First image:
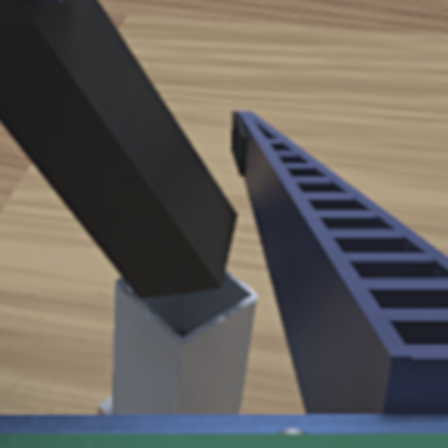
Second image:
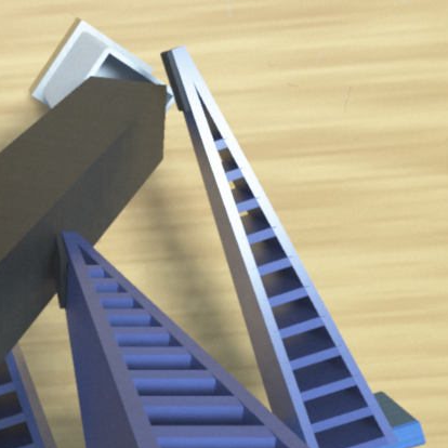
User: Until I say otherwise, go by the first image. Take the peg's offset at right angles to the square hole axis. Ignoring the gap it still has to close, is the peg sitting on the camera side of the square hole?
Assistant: Yes
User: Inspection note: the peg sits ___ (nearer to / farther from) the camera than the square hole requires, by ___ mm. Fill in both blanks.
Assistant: Nearer to, 0.7 mm
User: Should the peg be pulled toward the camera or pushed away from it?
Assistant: pushed
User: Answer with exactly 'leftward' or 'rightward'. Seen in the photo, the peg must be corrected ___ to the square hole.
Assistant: leftward
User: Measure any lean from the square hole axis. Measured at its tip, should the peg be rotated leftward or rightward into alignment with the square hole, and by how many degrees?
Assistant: Leftward, 31°
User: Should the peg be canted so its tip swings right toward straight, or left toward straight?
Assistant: Left
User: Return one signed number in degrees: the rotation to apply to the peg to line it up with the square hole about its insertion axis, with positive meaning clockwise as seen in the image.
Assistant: 33
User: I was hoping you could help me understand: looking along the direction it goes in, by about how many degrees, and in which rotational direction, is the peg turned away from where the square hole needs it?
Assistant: 33° counterclockwise
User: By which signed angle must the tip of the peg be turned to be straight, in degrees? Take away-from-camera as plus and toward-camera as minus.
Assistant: -5°
